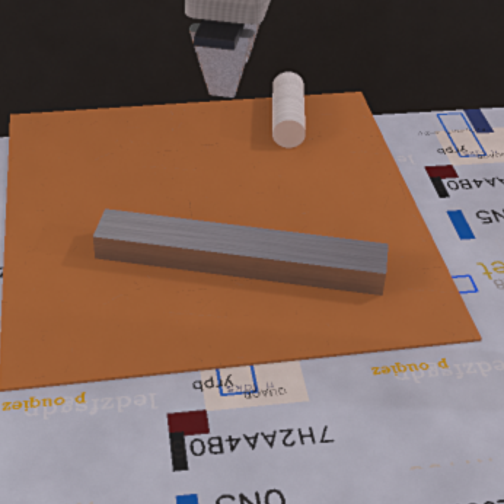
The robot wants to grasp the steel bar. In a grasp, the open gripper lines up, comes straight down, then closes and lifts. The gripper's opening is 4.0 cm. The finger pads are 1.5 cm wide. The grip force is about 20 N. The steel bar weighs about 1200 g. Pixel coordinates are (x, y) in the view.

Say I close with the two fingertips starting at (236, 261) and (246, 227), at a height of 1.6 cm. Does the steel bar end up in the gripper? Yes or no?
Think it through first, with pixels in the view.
Way in: clear.
The fingers overlap it by 0.5 cm from their tips.
Width at the pads: 3.3 cm
Once gripped, the pads press on it head-on.
Weight: about 1200 g
Center of mass: (240, 251), 0.0 cm horizontally from the middle of where it's gripped
The pads can hold that.
Answer: Yes
